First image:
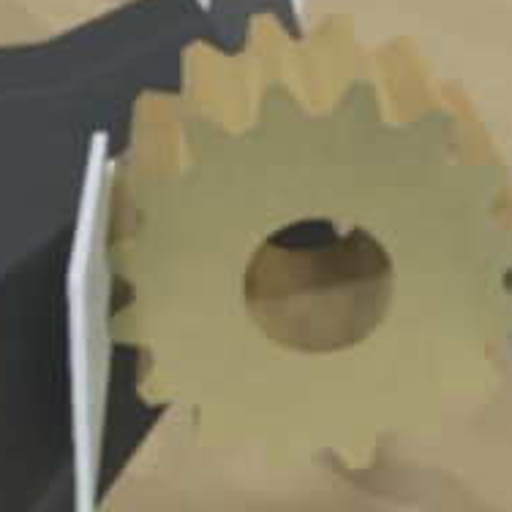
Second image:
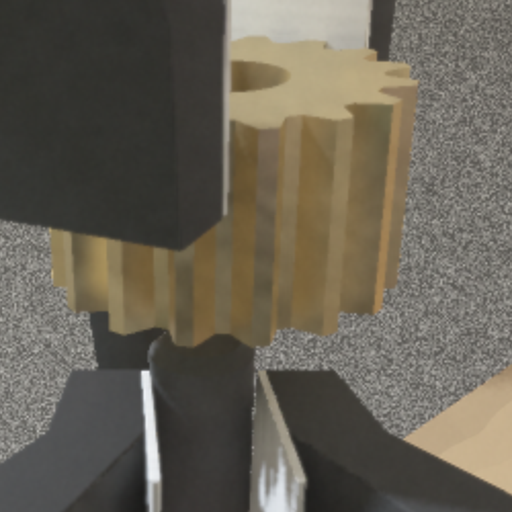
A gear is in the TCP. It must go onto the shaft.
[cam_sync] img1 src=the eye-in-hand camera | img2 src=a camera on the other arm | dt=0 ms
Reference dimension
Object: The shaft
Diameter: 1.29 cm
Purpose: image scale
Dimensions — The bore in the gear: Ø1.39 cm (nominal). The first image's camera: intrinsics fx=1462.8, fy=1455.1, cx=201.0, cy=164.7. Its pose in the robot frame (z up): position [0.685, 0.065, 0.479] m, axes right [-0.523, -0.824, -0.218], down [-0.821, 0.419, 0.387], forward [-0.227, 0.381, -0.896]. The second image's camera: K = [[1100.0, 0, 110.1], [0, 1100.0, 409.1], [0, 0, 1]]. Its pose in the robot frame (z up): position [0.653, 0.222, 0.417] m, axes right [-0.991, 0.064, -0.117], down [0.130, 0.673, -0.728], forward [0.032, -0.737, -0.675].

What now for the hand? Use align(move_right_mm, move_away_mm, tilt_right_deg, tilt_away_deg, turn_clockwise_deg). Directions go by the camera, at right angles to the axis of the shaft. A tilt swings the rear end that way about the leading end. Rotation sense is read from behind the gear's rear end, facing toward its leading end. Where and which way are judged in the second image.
align(-2.3, -2.0, 0, 0, 0)
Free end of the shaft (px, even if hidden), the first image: (271, 153)
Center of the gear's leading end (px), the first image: (301, 192)
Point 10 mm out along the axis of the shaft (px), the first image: (276, 187)
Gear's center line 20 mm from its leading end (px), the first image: (316, 274)
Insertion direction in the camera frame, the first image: [-0.01, -0.37, 0.93]
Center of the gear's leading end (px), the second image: (222, 270)
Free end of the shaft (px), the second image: (202, 338)
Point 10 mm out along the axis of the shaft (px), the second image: (202, 261)
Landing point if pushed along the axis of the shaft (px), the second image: (221, 331)
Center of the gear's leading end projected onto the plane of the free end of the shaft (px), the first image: (296, 164)
